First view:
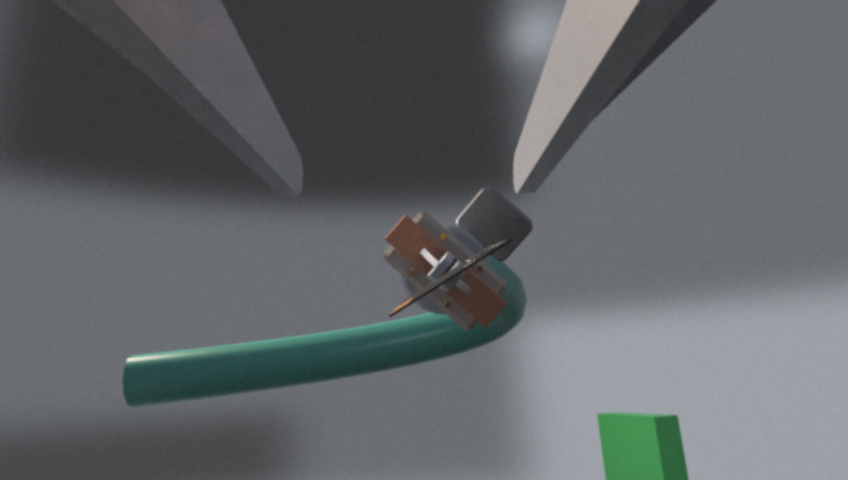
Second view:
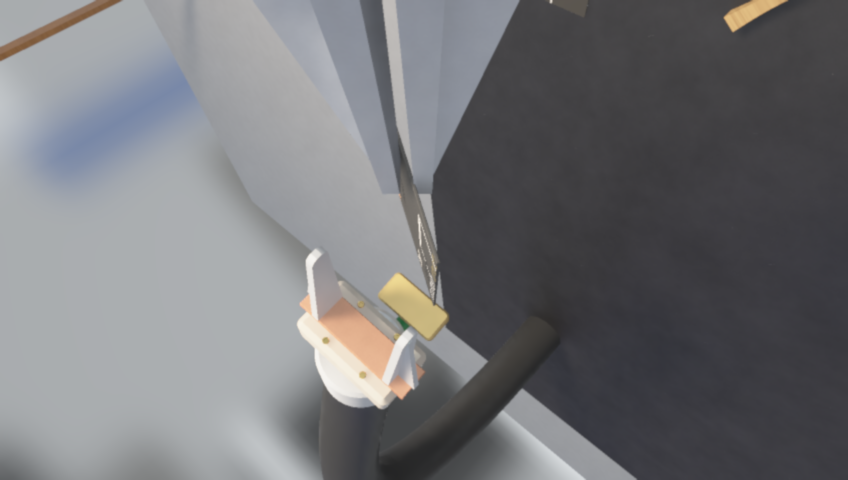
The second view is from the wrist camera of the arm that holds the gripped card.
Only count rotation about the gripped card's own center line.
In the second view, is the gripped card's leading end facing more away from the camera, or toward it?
Away
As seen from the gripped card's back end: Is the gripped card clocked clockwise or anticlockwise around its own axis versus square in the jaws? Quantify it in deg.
Anticlockwise, 17°
